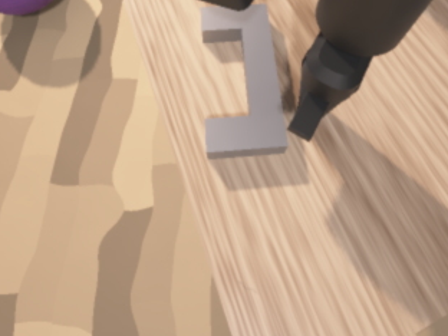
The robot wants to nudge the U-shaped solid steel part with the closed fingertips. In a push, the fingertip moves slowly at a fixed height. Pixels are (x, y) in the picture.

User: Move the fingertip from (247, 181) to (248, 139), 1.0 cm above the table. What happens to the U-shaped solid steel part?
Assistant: It slides along with almost no turn.
